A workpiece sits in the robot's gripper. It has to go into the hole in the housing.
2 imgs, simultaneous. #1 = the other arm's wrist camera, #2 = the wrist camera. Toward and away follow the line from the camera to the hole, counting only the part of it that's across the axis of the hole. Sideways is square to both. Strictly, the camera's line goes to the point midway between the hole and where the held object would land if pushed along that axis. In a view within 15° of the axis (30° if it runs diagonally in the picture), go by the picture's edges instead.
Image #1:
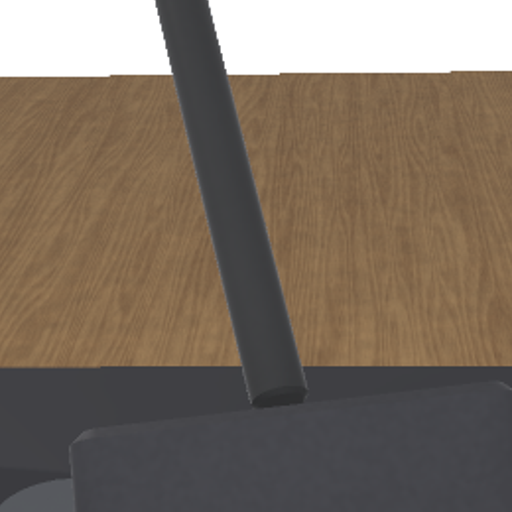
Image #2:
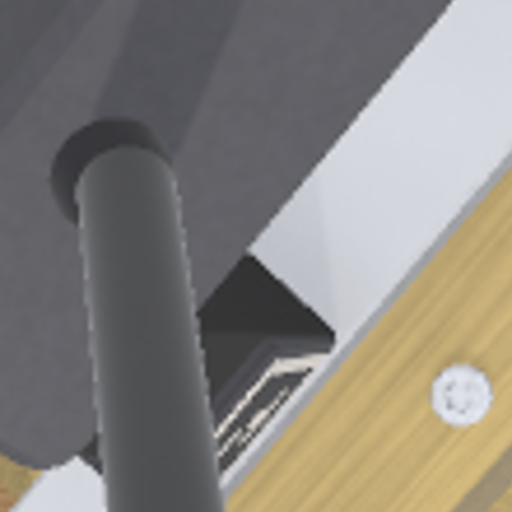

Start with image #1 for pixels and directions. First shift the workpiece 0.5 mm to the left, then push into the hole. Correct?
No. Tilt the workpiece's back end 7° to the right and 7° toward the viewer, pivoting on its leading end. Then make that move, and guide it straight in.
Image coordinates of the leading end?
(281, 404)
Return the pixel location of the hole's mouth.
(278, 434)
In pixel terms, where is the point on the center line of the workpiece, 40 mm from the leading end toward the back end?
(184, 12)
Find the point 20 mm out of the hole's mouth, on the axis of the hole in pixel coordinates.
(251, 205)
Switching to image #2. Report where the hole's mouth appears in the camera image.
(111, 175)
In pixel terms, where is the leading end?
(126, 188)
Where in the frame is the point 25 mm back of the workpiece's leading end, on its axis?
(158, 456)
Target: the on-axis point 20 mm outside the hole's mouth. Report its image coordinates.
(210, 367)
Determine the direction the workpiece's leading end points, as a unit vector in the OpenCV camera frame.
[-0.05, -0.57, 0.82]
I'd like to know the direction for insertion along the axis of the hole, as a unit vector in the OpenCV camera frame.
[-0.22, -0.55, 0.80]
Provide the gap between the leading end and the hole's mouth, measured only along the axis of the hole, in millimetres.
2.6 mm
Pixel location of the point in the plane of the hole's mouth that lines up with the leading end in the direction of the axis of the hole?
(114, 165)
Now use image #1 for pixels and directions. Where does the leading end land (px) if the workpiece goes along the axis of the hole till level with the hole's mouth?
(284, 434)
